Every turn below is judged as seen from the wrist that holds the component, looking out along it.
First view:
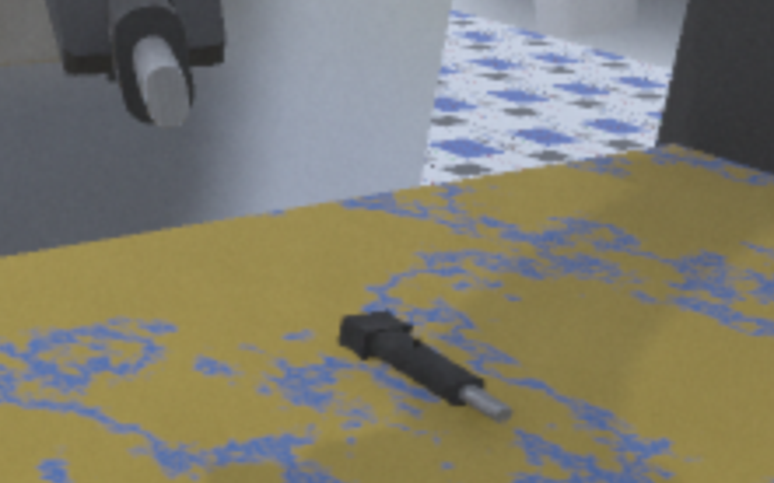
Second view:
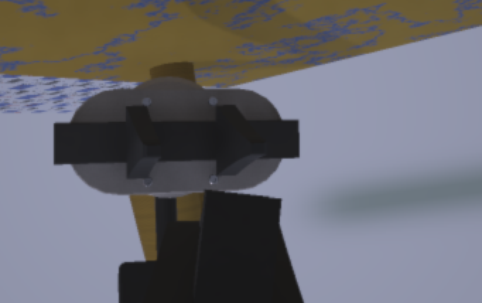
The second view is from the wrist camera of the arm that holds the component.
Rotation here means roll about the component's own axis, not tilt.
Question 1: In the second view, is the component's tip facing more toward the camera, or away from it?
Away
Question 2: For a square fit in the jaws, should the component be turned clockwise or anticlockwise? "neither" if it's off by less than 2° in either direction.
Anticlockwise
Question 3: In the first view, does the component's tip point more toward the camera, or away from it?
Toward
